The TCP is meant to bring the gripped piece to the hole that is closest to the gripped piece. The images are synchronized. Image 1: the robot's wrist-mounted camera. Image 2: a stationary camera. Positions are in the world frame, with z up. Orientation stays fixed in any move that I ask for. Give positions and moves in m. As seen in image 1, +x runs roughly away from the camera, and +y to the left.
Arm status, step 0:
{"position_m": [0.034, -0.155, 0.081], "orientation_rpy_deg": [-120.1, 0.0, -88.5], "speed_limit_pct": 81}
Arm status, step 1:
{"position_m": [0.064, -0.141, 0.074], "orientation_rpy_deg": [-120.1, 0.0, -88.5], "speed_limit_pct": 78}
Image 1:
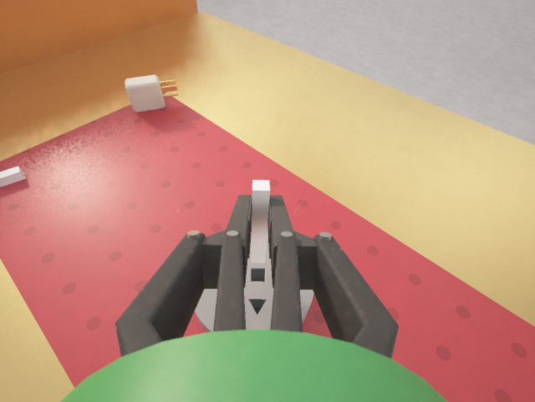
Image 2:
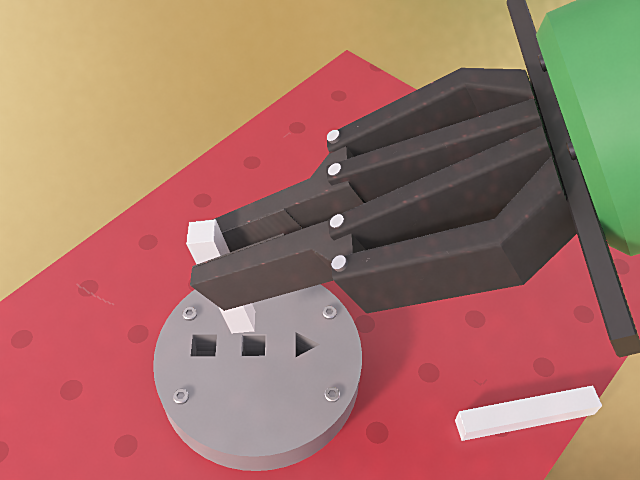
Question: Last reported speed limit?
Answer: 78%

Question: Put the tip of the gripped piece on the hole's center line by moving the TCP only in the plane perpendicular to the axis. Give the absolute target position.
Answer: [0.061, -0.141, 0.074]

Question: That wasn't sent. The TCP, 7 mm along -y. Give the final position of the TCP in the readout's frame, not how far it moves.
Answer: [0.064, -0.148, 0.074]
